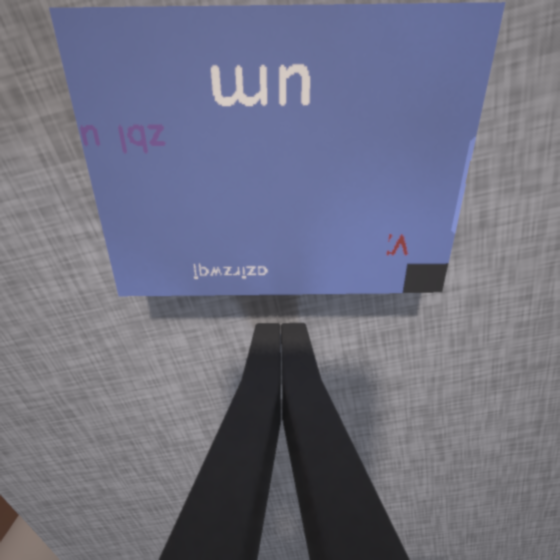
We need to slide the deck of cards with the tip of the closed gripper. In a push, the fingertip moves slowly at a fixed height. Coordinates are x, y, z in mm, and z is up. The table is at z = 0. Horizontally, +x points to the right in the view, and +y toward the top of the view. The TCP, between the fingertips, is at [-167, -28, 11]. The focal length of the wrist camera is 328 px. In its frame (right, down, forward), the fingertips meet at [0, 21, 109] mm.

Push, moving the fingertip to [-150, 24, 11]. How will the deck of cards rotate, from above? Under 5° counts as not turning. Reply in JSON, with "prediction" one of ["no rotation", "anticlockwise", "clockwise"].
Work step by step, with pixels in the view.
The push goes from [280, 343] to [344, 179].
In the view, it goes mostly up.
The center of mass is at [278, 170].
The push's line passes right of the center of mass.
Pushing up, right of the center of mass, turns it counterclockwise.
Answer: {"prediction": "anticlockwise"}
